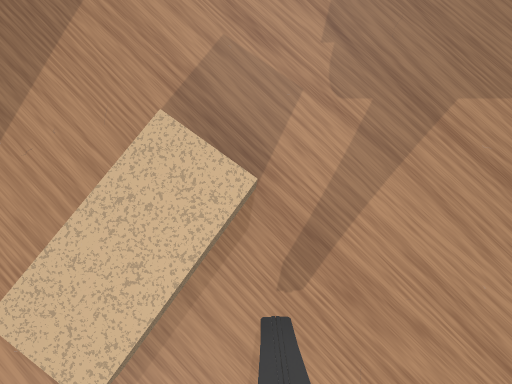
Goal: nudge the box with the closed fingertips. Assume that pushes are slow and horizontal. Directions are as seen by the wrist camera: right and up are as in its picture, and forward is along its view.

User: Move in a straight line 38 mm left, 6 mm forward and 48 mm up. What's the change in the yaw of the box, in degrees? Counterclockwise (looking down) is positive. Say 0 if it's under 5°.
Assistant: 29

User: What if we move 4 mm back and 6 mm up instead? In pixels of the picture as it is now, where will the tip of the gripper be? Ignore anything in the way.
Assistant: [275, 310]
